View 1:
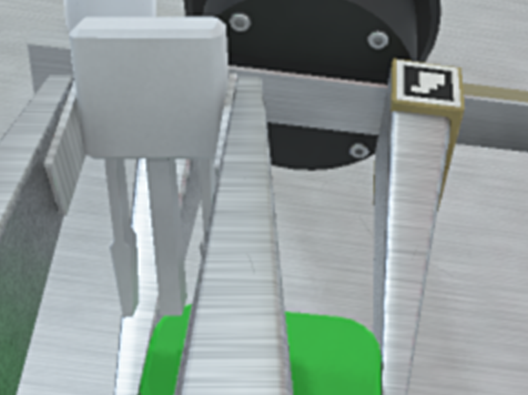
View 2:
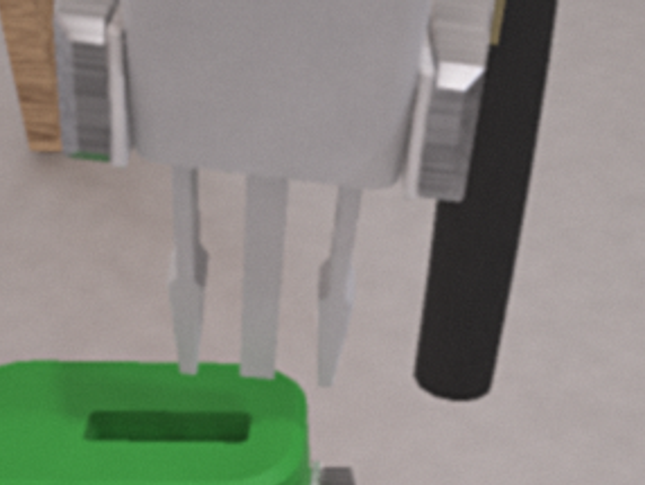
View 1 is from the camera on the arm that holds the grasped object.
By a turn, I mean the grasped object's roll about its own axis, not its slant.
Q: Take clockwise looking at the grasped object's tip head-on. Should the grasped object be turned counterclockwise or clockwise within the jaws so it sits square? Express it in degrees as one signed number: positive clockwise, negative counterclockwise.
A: 0
